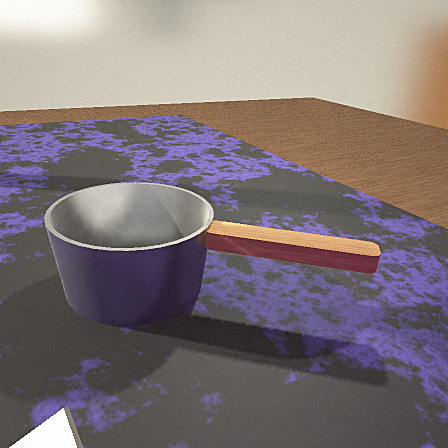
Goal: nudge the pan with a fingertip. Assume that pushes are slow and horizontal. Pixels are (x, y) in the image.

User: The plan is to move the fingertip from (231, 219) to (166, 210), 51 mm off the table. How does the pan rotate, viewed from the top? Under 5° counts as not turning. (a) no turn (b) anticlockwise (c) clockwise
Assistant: b

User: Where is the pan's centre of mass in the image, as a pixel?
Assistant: (143, 256)
